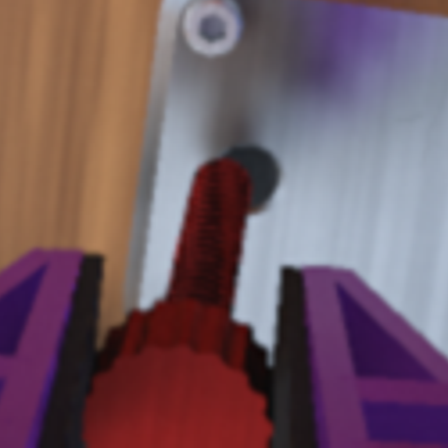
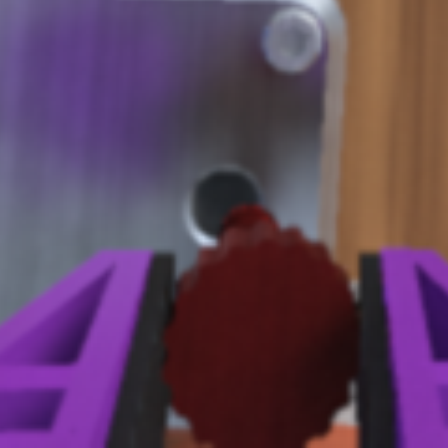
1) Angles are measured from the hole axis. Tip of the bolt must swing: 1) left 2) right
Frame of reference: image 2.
2

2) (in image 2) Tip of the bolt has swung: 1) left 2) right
1

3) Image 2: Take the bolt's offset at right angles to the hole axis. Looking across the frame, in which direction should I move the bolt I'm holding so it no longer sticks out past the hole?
To the left.

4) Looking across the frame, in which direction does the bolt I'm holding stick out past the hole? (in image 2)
To the right.

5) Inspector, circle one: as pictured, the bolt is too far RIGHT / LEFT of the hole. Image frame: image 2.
Right

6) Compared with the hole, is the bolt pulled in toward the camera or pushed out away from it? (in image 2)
Pushed out

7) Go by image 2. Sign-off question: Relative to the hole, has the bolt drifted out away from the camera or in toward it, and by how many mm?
Out away from the camera, 1 mm

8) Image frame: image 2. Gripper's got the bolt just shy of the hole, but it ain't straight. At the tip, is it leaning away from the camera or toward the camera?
Away

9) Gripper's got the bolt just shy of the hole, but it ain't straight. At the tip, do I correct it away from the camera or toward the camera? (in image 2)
Toward

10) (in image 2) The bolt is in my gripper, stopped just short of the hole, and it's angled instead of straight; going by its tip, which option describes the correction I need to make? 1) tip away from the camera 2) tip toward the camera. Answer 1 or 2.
2
